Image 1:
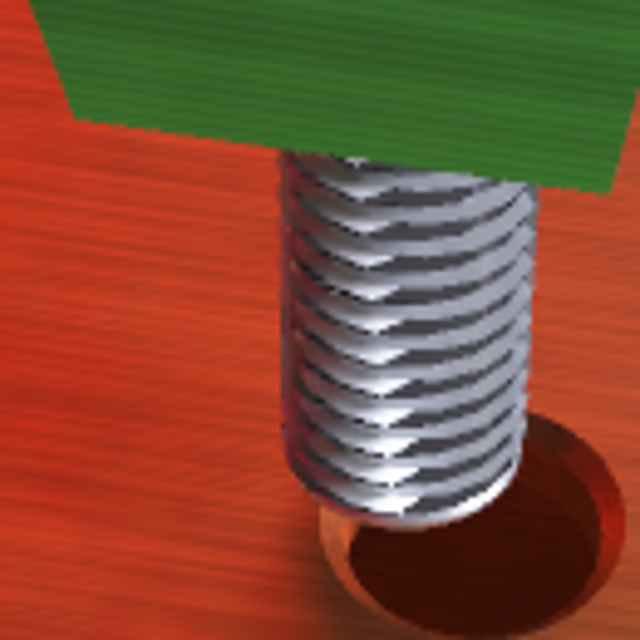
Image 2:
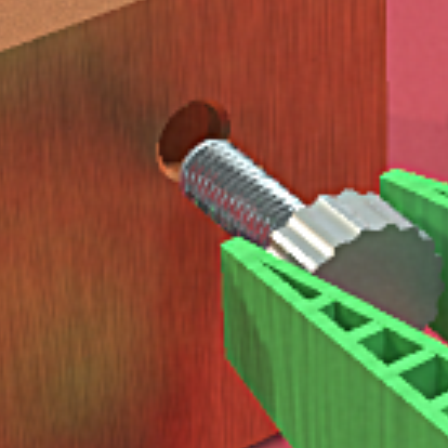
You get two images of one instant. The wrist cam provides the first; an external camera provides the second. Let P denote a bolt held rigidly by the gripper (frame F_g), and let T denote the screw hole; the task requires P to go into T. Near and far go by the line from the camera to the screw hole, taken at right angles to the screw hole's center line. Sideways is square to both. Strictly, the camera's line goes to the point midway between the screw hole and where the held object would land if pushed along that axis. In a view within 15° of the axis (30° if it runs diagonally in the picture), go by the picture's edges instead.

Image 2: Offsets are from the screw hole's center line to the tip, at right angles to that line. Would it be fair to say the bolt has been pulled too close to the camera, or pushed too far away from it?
pushed
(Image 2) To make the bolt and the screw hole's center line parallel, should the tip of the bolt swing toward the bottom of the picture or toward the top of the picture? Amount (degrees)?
Down, 4°
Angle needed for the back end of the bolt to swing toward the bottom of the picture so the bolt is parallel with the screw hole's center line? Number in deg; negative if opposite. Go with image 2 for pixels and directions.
-4
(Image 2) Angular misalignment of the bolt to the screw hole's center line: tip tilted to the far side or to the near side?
Far side
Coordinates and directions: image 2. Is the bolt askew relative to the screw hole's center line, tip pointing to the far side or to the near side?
Far side
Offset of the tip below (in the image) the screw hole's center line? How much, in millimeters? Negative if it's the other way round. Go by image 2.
2.3
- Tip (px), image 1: (402,448)
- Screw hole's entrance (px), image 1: (473,518)
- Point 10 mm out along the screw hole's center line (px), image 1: (477,358)
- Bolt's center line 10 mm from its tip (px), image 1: (407,264)
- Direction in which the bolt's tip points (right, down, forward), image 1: [-0.04, 0.71, 0.71]
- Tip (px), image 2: (207,169)
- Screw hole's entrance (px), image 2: (194,140)
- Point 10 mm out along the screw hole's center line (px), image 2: (236,168)
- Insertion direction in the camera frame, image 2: [-0.60, -0.41, 0.69]
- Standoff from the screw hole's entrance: 3.5 mm
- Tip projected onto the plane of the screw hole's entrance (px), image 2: (193,159)
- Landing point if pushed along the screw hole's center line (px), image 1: (402,502)
